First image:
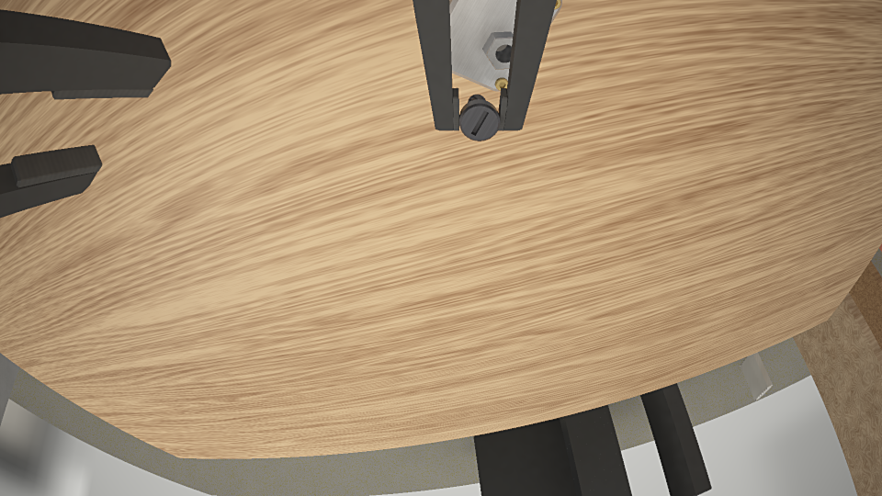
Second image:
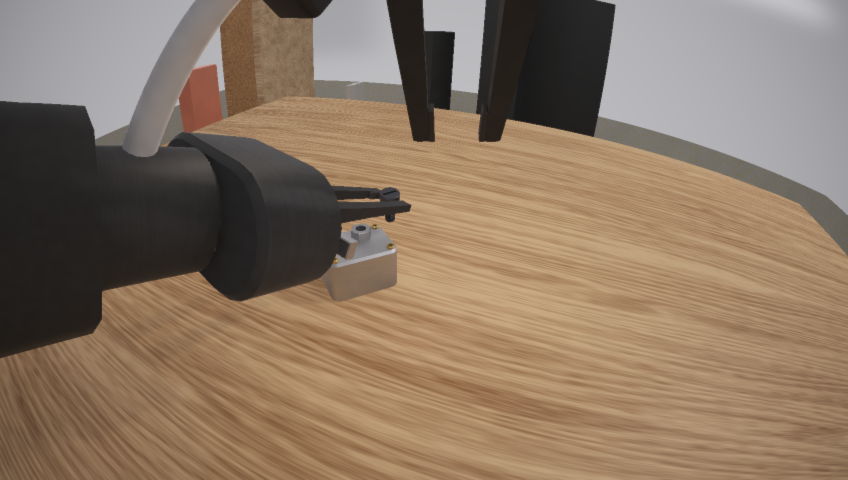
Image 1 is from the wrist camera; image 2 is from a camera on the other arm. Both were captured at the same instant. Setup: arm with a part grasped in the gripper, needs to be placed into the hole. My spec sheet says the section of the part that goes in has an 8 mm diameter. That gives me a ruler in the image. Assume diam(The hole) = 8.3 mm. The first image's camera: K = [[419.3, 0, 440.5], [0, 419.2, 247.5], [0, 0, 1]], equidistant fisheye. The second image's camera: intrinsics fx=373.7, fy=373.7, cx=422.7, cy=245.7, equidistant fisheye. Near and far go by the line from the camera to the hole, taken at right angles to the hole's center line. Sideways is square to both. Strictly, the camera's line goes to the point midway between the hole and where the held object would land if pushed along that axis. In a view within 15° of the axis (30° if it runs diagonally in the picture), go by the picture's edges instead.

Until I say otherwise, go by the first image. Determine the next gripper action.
Swing the part's rear end 2.1 degrees to the right and 11.9 degrees away from the viewer, pivoting on its tip. Shift the part 19.6 mm to the right and 14.3 mm toward the viewer. Then guide it straight in.
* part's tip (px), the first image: (476, 102)
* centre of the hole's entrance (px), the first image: (505, 53)
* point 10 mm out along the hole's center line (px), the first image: (510, 62)
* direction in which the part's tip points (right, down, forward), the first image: [0.04, -0.60, 0.80]
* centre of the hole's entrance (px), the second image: (360, 228)
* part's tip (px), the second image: (390, 219)
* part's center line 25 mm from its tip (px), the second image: (389, 194)
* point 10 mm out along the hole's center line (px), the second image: (360, 216)
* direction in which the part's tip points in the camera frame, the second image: [-0.05, 0.70, 0.72]
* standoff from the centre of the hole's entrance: 2.6 mm
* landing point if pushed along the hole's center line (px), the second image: (390, 222)
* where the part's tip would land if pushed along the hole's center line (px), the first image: (475, 99)
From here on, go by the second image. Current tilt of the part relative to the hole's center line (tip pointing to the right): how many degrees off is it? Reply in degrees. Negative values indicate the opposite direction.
1.3
